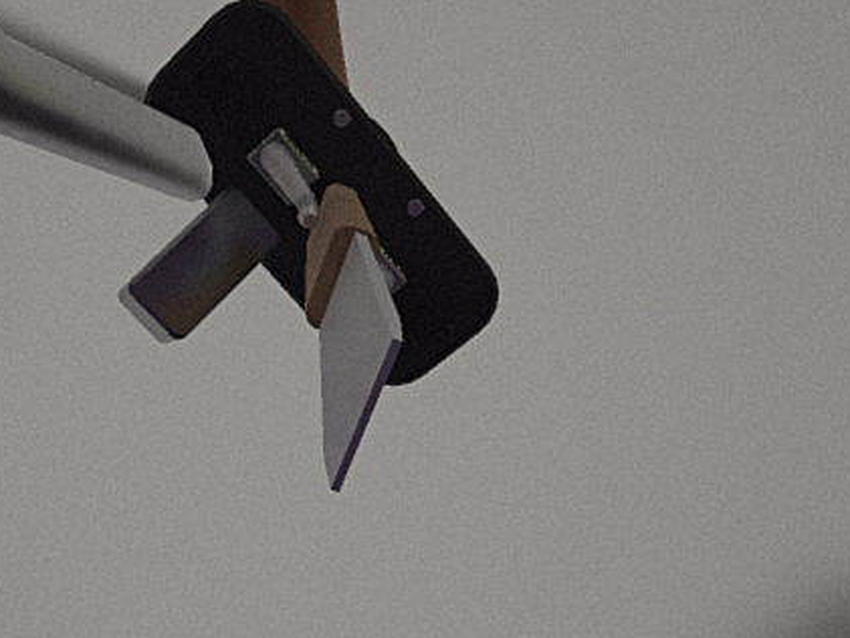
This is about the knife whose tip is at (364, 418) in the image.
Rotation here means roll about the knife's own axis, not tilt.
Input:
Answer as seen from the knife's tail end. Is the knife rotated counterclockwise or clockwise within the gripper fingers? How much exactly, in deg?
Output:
Clockwise, 29°
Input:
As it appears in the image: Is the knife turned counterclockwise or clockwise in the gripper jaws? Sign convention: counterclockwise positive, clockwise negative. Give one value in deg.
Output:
29
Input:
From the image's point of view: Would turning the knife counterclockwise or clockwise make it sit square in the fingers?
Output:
Clockwise
